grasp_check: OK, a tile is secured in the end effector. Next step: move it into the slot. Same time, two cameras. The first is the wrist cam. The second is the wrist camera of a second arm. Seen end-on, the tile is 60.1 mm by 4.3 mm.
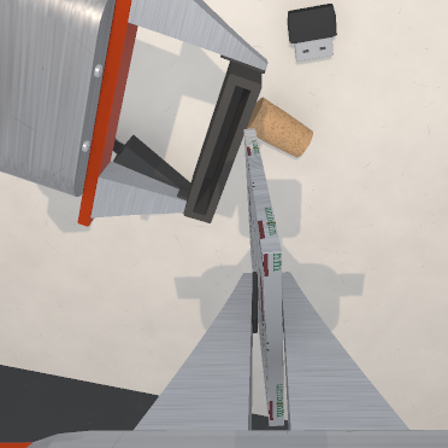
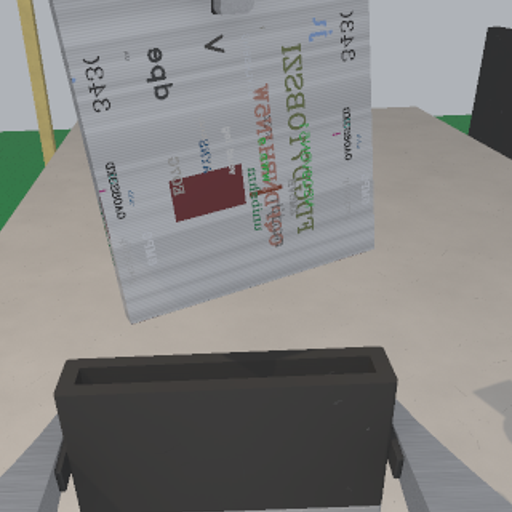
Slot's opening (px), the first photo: (219, 156)
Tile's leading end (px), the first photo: (252, 198)
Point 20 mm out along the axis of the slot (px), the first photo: (215, 180)
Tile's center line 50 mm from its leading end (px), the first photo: (263, 270)
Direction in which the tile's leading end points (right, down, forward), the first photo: [-0.05, -0.49, 0.87]
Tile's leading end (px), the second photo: (256, 281)
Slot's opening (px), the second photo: (224, 370)
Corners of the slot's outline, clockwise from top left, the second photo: (79, 367), (369, 355), (376, 372), (73, 385)
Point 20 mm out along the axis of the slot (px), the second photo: (220, 284)
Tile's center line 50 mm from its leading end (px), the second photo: (225, 37)
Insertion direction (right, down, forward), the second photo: [0.04, 0.86, 0.51]
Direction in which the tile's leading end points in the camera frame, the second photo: [0.14, 0.87, 0.47]
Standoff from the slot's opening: 11.2 mm
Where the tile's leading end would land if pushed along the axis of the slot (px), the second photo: (257, 324)
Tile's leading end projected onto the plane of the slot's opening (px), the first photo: (253, 184)
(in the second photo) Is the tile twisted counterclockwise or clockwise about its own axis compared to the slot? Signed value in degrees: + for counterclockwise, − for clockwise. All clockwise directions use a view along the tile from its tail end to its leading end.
22
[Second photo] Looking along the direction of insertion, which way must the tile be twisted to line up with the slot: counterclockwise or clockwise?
clockwise
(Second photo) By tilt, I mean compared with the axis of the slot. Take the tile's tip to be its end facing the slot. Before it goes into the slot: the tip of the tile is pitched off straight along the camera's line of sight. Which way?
Toward the lens
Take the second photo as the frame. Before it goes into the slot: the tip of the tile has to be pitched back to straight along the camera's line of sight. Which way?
Away from the lens
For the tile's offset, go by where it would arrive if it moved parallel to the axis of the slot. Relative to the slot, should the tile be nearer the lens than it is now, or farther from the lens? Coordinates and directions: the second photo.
Nearer
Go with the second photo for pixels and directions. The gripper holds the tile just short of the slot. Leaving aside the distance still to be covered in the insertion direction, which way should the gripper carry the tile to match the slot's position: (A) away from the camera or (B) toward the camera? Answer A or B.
B
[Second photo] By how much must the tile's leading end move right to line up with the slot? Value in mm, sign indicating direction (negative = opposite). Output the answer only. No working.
-7.5
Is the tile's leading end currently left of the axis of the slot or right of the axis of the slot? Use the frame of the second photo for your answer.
Right
